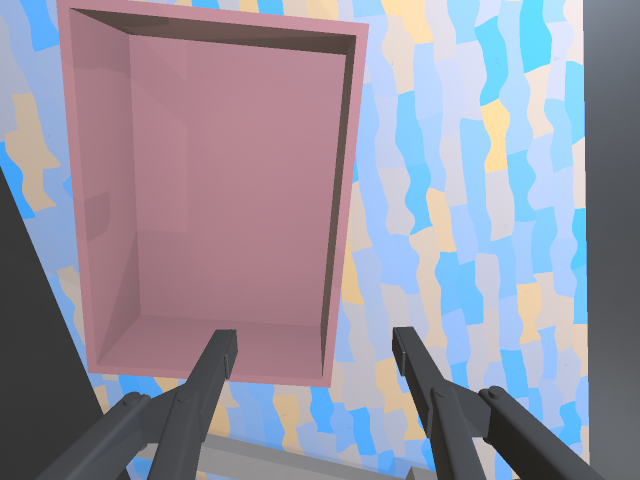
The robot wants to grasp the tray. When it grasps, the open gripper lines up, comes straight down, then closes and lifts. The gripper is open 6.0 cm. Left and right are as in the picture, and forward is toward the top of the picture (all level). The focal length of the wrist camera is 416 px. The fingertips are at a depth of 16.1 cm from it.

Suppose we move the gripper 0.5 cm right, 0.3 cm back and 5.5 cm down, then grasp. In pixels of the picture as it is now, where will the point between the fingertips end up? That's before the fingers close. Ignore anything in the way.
[324, 290]

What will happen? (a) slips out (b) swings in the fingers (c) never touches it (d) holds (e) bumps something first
d

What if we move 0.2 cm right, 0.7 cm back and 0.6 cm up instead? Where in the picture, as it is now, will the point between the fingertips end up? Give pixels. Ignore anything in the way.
[320, 364]

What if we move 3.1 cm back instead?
[315, 406]

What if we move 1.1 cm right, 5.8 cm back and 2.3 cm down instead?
[337, 421]
